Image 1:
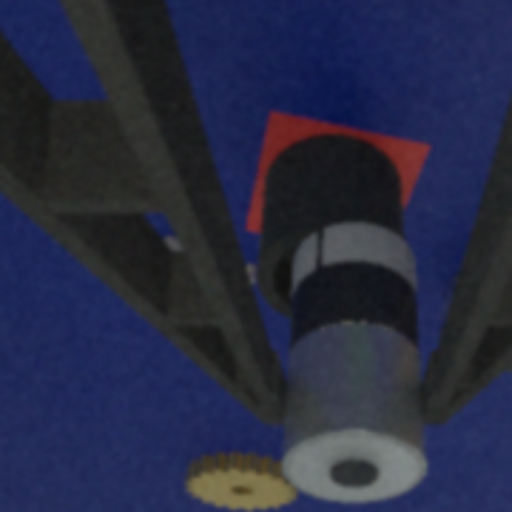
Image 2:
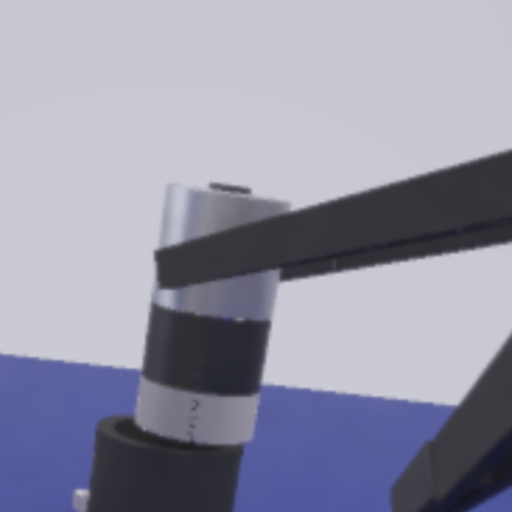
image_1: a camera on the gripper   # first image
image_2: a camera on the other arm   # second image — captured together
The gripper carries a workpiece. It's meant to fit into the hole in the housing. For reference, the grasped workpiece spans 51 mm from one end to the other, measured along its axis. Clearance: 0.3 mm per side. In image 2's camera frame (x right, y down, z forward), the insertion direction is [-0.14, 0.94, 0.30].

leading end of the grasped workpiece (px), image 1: x=354, y=266
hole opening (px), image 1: x=331, y=281
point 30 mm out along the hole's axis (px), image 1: x=329, y=390
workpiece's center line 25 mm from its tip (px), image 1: x=354, y=359
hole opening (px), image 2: x=170, y=433
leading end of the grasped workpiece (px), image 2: x=193, y=429
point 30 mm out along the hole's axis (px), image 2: x=189, y=300
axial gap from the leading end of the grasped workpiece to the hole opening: 3.9 mm
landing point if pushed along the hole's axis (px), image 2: x=190, y=446
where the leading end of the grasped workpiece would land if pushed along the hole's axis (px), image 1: x=354, y=252

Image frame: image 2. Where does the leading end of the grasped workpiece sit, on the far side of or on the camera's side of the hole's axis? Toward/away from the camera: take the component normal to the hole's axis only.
camera's side

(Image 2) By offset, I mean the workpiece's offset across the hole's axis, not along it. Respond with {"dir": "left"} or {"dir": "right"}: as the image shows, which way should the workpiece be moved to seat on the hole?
{"dir": "left"}

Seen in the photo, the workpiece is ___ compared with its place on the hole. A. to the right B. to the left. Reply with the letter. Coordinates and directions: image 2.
A

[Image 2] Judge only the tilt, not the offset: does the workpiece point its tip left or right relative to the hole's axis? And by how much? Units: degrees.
0°
